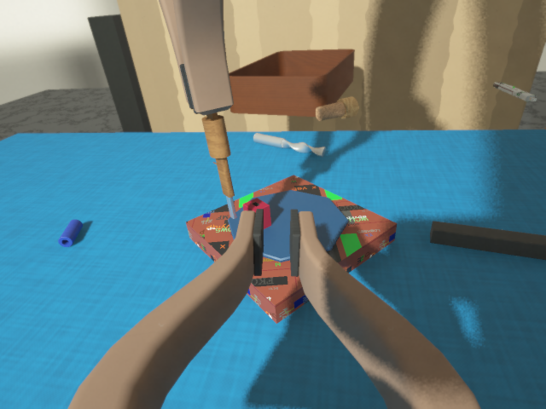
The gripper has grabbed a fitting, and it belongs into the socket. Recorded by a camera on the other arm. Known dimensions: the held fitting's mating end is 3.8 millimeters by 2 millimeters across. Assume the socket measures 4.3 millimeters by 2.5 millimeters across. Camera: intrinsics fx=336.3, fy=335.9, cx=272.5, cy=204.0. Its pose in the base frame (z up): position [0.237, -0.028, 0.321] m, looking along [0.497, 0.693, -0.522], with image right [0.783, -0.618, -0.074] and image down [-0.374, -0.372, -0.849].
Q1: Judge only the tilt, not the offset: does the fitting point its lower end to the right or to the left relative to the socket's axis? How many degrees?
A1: Right, 2 degrees

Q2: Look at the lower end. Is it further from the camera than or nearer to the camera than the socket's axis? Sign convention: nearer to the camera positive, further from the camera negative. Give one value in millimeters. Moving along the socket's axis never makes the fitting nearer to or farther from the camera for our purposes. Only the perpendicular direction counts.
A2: +17

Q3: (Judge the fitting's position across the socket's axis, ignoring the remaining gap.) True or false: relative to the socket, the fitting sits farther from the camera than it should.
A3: False

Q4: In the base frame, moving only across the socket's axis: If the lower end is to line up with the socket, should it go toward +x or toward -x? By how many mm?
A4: +x, 19 mm

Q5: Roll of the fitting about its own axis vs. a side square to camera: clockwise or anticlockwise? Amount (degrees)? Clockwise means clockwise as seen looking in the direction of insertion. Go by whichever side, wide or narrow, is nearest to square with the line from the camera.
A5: Unclear from this view: probably between 7 degrees clockwise and 53 degrees anticlockwise. A closer look or another angle would help.

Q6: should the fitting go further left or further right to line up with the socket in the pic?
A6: further right

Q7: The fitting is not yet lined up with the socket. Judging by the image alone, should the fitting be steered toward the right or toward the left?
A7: Toward the right

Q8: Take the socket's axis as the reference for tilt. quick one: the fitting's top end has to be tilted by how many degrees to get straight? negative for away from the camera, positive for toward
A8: +4°

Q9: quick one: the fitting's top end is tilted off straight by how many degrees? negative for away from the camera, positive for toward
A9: -4°

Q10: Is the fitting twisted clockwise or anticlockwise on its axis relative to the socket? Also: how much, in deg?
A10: Unclear from this view: probably between 50 degrees clockwise and 10 degrees anticlockwise. A closer look or another angle would help.

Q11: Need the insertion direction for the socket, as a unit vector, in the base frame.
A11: [0.00, 0.00, -1.00]

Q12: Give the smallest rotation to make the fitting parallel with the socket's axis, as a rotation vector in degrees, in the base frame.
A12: [4, 0, 0]

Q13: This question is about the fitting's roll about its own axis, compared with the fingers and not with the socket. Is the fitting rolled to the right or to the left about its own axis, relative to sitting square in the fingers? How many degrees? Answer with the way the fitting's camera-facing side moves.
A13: Hard to tell from this view: probably between 5 degrees right and 65 degrees right. A closer look or another angle would help.
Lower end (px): (233, 217)
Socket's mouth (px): (255, 204)
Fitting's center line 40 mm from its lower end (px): (217, 138)
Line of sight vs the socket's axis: 59 degrees
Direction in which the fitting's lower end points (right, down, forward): [0.13, 0.87, 0.47]
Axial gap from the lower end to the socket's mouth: 5 mm
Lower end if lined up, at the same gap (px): (255, 197)
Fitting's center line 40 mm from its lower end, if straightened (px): (221, 139)
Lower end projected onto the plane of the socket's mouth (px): (234, 224)
